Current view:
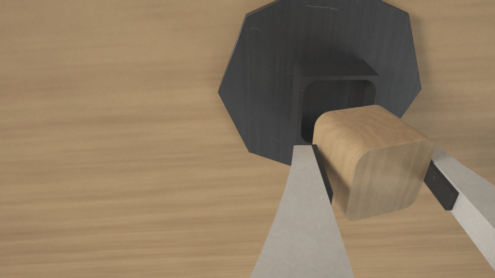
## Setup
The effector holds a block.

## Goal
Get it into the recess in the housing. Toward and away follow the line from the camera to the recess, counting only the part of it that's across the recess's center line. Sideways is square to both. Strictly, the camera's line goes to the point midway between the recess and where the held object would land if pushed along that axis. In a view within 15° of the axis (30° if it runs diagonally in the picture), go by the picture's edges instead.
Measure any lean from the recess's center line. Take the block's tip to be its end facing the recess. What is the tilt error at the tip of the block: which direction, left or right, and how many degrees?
Left, 14°
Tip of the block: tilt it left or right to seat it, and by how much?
Right by 14°
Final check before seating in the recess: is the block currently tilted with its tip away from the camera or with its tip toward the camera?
It is tilted with its tip 9° toward the camera.
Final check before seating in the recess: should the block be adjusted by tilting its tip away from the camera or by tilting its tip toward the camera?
It should be adjusted by tilting its tip 9° away from the camera.
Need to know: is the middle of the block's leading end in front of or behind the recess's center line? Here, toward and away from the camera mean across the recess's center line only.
behind
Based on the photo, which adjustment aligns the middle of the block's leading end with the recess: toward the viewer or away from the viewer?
toward
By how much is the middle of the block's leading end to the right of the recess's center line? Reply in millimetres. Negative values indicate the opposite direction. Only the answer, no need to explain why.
-1.6
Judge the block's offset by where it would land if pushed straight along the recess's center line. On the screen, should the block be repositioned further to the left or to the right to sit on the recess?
It should be repositioned further to the right.
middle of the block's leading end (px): (345, 141)
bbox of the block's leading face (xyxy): [307, 102, 386, 178]
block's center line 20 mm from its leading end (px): (387, 180)
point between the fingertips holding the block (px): (362, 151)
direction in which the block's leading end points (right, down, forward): [-0.29, -0.50, 0.82]
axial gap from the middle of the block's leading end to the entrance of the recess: 14.5 mm
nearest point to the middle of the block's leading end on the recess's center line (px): (348, 134)
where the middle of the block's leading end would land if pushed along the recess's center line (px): (334, 120)
